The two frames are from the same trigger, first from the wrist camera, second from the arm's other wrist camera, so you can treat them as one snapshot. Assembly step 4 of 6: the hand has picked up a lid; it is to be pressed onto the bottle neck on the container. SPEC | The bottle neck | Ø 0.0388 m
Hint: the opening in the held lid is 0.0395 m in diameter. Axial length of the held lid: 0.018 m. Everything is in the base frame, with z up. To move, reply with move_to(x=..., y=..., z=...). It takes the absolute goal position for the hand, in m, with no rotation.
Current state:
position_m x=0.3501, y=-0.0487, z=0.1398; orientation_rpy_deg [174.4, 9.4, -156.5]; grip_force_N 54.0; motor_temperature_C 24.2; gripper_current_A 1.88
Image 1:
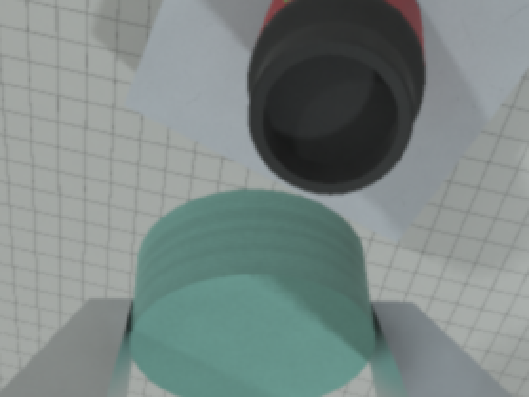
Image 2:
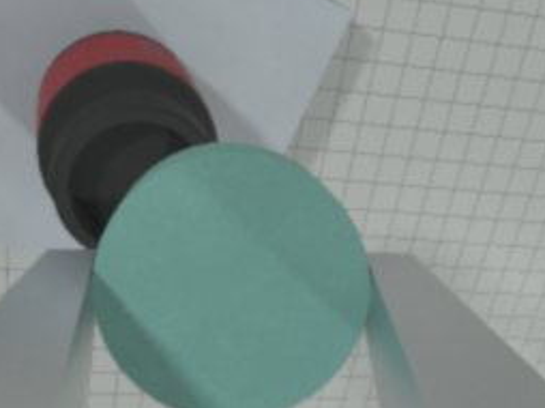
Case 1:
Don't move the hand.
move_to(x=0.3501, y=-0.0487, z=0.1398)

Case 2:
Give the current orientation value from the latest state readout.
[174.4, 9.4, -156.5]
